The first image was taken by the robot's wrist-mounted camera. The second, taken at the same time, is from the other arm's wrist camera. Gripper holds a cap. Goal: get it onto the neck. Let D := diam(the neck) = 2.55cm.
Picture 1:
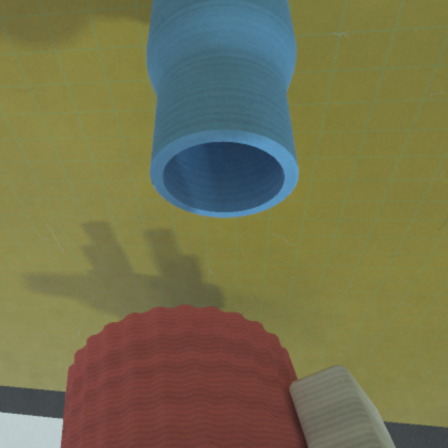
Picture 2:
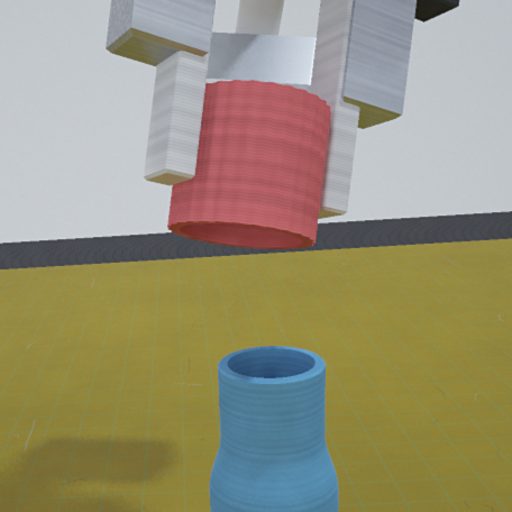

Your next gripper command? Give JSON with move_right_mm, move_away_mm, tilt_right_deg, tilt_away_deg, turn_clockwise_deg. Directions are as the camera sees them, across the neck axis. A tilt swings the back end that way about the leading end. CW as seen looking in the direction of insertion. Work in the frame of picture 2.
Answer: {"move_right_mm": 6.2, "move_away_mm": 6.4, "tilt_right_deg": -8, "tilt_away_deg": -20, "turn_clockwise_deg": 0}
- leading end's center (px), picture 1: (179, 383)
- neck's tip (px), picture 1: (222, 180)
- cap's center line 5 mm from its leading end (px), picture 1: (183, 418)
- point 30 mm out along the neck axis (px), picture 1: (226, 361)
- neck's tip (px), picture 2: (270, 362)
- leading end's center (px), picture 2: (240, 236)
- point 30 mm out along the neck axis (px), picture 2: (268, 237)
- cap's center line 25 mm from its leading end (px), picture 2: (254, 122)
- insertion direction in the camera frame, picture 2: [0.06, 0.94, 0.33]
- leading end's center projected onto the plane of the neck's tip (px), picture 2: (244, 372)
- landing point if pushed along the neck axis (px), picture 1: (185, 198)
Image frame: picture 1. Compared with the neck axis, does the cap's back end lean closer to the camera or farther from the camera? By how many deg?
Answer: closer, 20 deg
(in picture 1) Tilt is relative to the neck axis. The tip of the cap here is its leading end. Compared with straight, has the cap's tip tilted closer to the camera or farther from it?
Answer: Farther from the camera.
